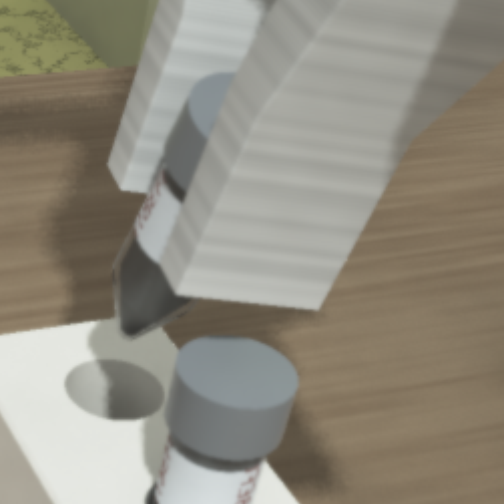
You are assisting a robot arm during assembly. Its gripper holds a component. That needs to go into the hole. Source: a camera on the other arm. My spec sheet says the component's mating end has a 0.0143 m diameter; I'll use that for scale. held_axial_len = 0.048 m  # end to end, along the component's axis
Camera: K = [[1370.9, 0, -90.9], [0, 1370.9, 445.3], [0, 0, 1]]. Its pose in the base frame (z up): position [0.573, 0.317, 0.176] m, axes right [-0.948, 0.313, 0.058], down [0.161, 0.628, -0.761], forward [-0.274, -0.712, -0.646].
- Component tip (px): (127, 331)
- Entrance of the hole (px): (114, 389)
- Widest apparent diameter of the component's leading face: 22 px
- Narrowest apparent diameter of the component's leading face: 16 px
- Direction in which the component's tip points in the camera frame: [-0.21, 0.53, 0.82]
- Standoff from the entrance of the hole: 12.5 mm
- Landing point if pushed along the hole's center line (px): (115, 391)
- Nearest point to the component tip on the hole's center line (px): (126, 328)
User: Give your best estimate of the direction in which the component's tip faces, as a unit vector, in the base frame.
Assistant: [0.06, -0.32, -0.95]
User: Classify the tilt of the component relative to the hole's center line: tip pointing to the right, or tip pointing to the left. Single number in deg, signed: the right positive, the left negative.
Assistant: -12.5
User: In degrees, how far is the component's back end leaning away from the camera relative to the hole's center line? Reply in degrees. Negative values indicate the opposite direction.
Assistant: -14.3
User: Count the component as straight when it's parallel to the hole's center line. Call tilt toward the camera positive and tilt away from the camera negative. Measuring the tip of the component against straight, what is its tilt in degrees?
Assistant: -14.3°
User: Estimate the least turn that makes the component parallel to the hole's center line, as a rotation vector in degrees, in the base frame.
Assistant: [19, 3, 0]
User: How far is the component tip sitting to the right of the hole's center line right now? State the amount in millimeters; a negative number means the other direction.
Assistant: 0.2
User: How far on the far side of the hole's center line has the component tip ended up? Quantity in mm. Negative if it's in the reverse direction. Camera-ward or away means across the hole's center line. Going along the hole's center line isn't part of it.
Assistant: -0.7
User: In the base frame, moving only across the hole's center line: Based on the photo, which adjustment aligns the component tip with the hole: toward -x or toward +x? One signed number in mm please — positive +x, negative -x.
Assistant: -0.2
